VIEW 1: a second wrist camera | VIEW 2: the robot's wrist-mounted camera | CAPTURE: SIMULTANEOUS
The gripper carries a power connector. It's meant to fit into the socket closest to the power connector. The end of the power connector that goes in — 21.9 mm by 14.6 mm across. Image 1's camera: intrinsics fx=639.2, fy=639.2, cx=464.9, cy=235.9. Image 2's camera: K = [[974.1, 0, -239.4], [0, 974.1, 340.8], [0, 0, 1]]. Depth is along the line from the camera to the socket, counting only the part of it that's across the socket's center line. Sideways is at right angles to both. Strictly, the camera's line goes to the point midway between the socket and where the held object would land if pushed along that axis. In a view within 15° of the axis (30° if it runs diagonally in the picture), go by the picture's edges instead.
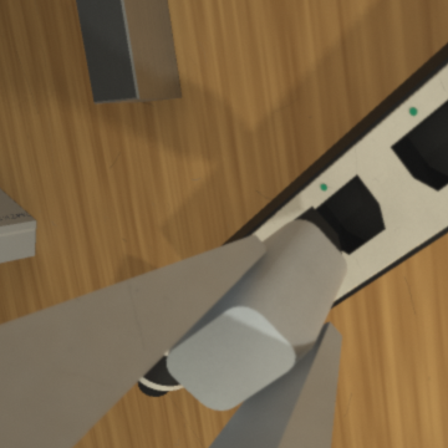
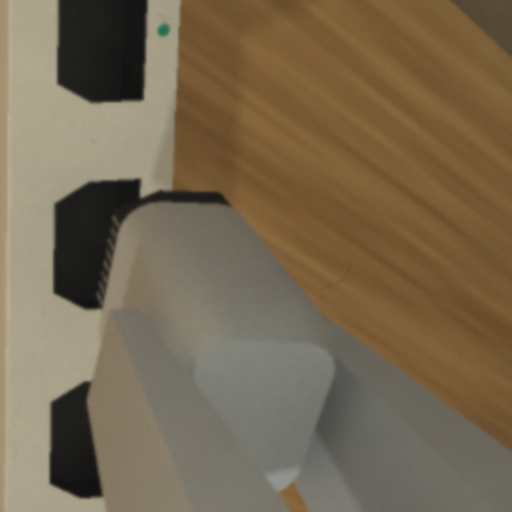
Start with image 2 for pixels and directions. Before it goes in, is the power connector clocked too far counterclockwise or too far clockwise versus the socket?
clockwise

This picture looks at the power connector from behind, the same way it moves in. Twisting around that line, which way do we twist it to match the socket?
Counterclockwise.

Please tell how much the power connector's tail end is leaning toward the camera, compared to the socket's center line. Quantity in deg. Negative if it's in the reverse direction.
5.4

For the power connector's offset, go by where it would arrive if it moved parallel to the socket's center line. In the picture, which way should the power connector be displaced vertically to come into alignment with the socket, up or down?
Down

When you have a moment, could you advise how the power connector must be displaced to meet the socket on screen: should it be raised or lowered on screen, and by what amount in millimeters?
Lowered, 0.9 mm

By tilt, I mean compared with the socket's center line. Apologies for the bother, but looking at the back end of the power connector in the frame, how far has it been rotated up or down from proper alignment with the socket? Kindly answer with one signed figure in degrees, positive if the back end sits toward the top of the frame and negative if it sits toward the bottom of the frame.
-20.8°

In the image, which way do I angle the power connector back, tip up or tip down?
Tip down

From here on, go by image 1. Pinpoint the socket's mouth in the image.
(349, 219)

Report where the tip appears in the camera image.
(299, 254)

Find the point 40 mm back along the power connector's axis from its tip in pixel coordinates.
(238, 348)

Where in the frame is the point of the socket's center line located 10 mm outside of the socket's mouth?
(327, 234)

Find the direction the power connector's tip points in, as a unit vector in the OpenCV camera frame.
[0.04, -0.40, 0.92]

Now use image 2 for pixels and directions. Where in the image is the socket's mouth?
(96, 246)

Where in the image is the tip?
(153, 256)

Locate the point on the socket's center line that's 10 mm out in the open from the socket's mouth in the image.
(122, 253)

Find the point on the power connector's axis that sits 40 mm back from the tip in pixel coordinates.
(237, 404)

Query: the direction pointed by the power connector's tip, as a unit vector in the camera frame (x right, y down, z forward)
[0.09, -0.52, 0.85]

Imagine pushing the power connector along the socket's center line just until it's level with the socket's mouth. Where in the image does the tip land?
(96, 240)

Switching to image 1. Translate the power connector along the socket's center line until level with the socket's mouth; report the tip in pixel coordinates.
(346, 220)

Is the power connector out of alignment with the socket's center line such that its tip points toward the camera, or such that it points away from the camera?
Away

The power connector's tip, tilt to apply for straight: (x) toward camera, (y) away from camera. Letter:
x

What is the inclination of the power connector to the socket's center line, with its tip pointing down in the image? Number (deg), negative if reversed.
-10.7

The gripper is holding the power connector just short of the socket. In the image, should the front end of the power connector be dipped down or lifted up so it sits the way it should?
down
